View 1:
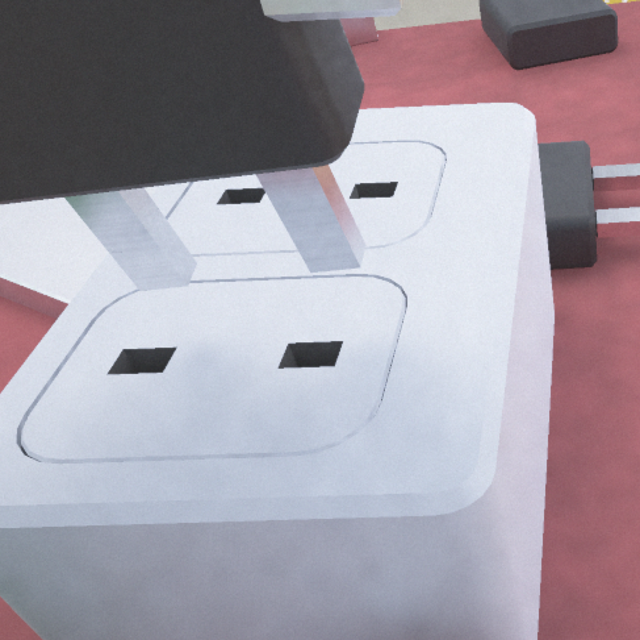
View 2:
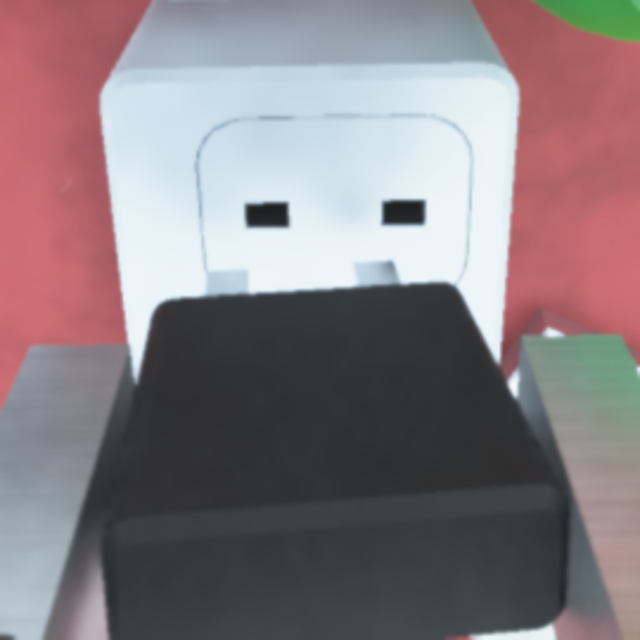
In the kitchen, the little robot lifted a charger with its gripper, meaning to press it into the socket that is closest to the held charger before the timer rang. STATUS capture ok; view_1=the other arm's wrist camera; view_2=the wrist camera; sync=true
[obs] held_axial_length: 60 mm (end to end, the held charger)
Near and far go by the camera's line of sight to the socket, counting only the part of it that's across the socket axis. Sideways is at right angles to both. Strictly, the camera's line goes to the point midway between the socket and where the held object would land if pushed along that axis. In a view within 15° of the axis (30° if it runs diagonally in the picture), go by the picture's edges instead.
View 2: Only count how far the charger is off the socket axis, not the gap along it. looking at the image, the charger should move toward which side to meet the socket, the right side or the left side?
the right side
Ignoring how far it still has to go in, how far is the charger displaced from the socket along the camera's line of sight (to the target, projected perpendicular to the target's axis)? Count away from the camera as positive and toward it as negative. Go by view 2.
+5 mm
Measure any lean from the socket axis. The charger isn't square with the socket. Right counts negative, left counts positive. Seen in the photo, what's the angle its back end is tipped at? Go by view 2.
-4°
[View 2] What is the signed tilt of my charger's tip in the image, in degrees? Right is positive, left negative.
-4°
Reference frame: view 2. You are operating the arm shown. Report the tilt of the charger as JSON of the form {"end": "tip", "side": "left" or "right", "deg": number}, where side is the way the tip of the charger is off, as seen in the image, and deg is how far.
{"end": "tip", "side": "left", "deg": 4}
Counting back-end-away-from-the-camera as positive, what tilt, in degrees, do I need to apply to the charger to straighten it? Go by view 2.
9 degrees
